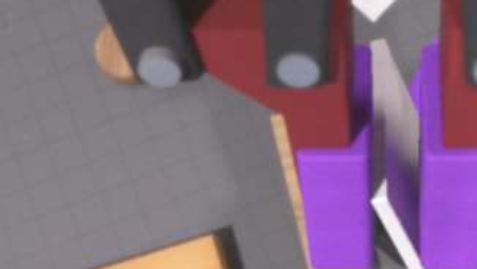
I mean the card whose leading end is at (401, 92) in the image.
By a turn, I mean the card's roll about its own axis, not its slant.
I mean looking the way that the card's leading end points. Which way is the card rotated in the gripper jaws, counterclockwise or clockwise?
Counterclockwise
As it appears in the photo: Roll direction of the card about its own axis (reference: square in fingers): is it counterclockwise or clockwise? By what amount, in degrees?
18.1° counterclockwise
